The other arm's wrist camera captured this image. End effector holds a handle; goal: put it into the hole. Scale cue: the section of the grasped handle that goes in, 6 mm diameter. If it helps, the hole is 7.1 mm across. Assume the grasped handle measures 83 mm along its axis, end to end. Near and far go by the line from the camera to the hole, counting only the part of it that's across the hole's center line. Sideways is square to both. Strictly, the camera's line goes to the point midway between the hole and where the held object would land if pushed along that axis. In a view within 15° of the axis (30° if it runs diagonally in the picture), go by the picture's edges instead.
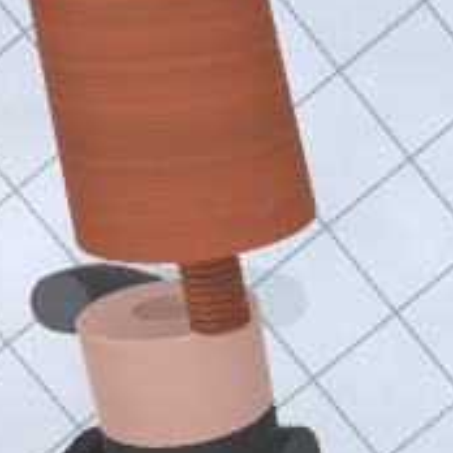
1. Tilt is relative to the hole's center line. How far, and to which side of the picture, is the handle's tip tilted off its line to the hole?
2° to the right

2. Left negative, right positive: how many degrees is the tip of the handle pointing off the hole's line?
2°

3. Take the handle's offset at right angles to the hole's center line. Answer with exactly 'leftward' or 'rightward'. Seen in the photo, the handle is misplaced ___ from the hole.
rightward

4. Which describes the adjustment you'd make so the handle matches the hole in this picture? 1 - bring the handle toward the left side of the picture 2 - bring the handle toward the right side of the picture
1

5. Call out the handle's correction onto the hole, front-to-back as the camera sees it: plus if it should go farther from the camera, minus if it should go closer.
+7.6 mm

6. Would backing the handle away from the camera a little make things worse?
No
